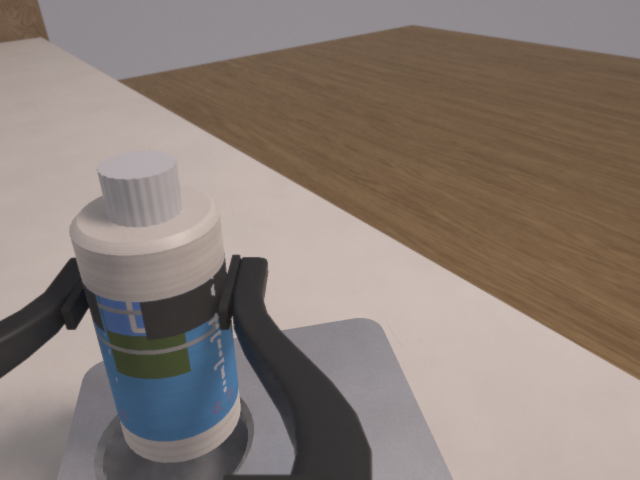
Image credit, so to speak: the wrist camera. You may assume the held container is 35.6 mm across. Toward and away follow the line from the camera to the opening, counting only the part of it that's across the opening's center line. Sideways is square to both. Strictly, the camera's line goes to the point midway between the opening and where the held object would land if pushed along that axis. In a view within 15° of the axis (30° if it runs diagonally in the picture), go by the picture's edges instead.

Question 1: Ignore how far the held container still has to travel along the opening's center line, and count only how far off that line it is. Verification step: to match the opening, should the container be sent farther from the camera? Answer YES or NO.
NO
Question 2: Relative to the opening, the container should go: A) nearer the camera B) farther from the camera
A
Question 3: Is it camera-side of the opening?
No.
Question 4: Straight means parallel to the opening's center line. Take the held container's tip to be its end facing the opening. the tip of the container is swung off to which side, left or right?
left
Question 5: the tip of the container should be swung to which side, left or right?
right
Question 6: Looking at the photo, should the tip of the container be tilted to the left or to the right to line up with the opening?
To the right.
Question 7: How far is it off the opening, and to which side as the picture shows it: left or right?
3.7 mm to the right
